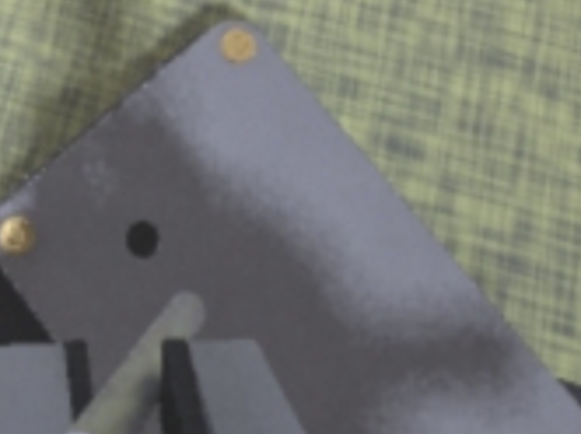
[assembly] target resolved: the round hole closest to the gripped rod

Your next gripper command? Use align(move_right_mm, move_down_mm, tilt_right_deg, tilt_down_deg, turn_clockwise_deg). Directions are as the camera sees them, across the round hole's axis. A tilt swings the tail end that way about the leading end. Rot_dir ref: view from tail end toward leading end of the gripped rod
align(0.3, -5.1, 17, -1, 0)
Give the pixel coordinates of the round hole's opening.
[143, 239]
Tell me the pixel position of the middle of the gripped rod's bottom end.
[187, 311]
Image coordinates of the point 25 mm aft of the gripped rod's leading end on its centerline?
[161, 350]
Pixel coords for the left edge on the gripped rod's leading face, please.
[169, 310]
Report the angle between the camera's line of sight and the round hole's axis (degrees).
9
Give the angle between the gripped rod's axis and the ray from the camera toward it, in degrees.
12
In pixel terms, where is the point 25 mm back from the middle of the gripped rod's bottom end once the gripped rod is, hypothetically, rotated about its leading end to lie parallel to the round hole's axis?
[226, 347]
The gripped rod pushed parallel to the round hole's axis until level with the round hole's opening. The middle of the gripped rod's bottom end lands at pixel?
[142, 270]
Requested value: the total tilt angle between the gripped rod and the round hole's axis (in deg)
17
